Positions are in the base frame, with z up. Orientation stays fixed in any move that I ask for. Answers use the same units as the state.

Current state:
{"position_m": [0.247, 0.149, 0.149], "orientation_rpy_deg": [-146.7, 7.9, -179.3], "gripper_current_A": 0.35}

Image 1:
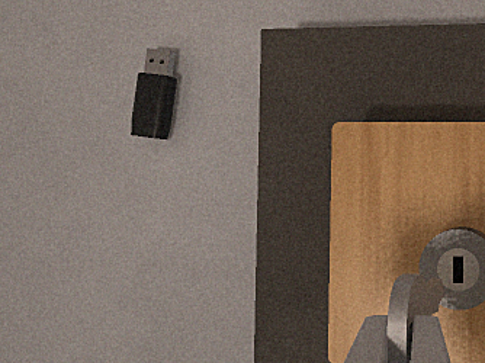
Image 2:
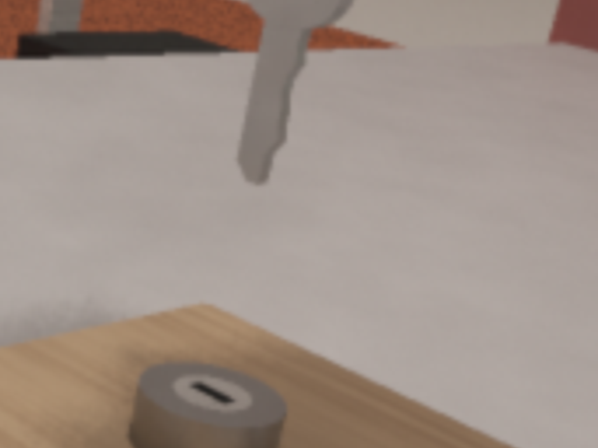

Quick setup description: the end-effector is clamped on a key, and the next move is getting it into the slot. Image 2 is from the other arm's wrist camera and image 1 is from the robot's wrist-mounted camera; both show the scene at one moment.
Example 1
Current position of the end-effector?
[0.247, 0.149, 0.149]
